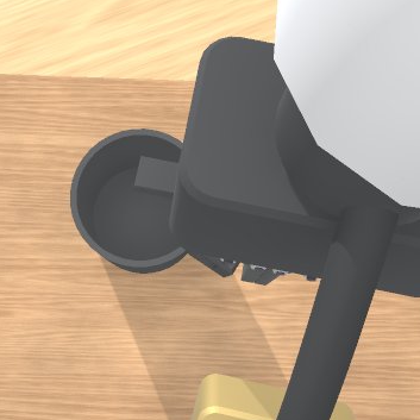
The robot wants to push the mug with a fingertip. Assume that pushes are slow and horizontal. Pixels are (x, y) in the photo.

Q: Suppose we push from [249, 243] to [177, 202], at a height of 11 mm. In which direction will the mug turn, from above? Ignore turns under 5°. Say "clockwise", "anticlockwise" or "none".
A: anticlockwise
